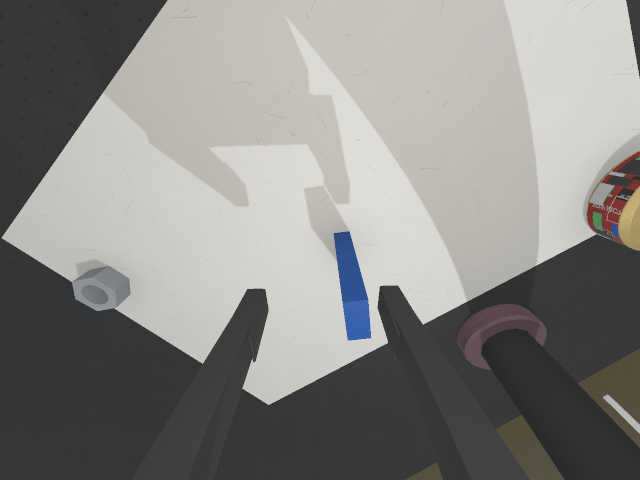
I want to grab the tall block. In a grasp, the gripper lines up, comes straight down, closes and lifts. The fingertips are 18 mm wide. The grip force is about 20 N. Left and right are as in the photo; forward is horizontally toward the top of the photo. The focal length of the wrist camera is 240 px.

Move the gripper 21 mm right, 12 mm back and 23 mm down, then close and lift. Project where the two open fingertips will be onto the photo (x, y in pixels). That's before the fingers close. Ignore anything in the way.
[303, 291] and [398, 289]

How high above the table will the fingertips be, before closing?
68 mm

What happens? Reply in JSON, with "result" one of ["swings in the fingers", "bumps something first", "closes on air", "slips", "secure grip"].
{"result": "secure grip"}

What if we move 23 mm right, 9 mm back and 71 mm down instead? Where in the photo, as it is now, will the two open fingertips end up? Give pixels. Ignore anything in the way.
[308, 254] and [385, 252]

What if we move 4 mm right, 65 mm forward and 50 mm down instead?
[276, 177] and [378, 175]

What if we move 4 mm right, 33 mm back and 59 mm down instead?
[287, 283] and [363, 281]
